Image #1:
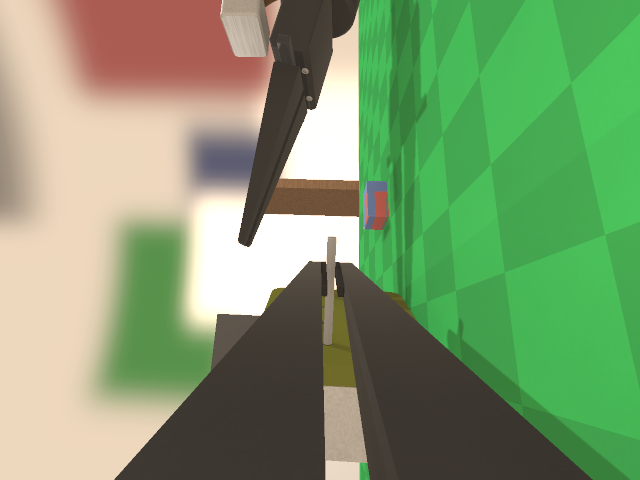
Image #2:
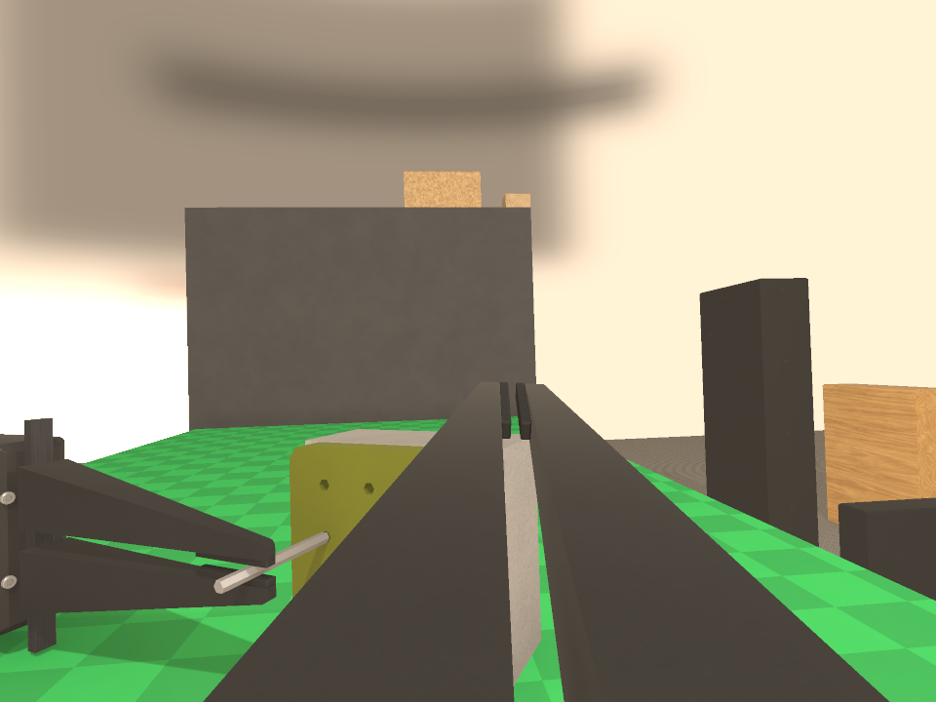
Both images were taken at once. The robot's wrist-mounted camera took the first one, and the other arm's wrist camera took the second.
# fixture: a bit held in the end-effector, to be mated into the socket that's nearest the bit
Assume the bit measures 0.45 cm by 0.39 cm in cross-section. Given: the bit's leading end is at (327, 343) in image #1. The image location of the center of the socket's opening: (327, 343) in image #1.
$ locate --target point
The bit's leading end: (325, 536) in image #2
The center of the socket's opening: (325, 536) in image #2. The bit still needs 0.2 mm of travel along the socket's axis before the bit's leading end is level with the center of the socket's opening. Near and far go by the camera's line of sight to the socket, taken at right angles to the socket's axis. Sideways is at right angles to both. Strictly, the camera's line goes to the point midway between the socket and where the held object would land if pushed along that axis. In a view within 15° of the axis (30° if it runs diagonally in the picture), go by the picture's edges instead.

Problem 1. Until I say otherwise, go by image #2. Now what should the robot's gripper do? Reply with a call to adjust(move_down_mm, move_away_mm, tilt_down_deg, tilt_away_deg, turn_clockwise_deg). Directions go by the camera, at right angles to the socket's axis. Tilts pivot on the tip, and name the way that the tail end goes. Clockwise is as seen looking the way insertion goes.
adjust(0.0, 0.0, 0, 0, 0)
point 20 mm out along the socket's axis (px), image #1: (329, 303)
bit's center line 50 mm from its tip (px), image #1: (331, 239)
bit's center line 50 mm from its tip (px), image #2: (220, 586)
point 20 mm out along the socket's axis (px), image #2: (289, 553)
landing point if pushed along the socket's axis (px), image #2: (325, 536)
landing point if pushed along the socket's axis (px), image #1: (327, 343)
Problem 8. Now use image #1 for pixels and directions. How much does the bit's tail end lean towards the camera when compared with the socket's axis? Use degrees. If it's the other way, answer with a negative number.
0
